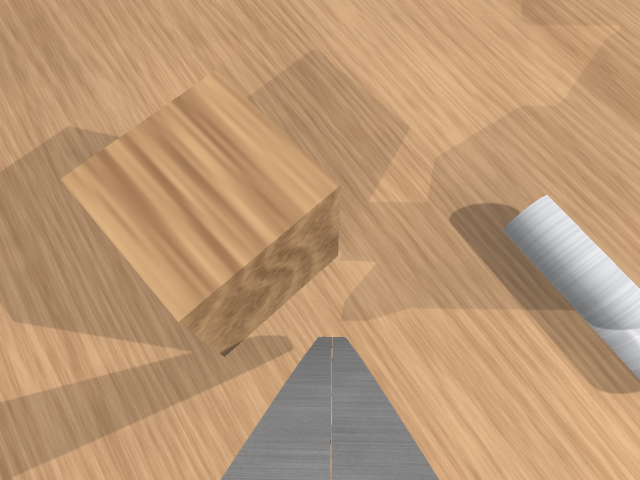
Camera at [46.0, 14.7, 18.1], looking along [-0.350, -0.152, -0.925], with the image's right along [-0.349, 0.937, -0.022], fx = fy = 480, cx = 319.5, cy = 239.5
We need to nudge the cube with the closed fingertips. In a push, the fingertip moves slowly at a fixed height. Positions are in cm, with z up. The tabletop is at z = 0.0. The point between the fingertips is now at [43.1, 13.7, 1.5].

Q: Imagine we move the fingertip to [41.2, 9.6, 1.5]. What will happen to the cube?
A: It slides along with almost no turn.

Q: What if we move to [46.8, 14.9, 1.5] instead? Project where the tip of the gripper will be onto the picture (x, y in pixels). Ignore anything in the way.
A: [326, 465]

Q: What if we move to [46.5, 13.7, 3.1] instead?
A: [292, 442]
